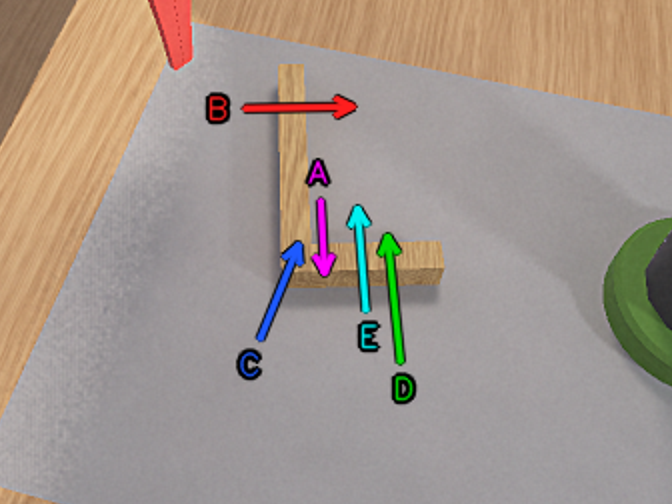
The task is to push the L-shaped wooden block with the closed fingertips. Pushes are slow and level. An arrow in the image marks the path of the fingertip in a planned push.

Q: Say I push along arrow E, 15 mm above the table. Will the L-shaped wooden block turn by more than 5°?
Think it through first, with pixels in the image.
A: The push goes from (365, 309) to (357, 208).
In the image, it goes mostly up.
The center of mass is at (319, 198). Projected to the push's height, it's at (319, 193).
The push's line passes right of the center of mass.
Pushing up, right of the center of mass, turns it counterclockwise.
Answer: Yes.
